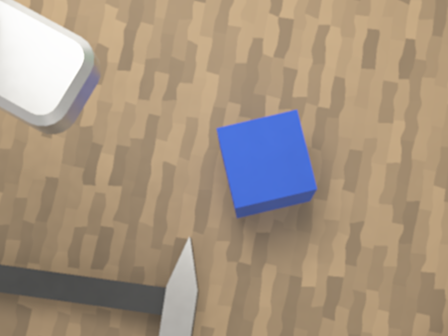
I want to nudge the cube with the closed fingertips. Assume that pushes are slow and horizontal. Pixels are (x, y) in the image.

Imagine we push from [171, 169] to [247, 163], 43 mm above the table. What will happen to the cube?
It slides along with almost no turn.
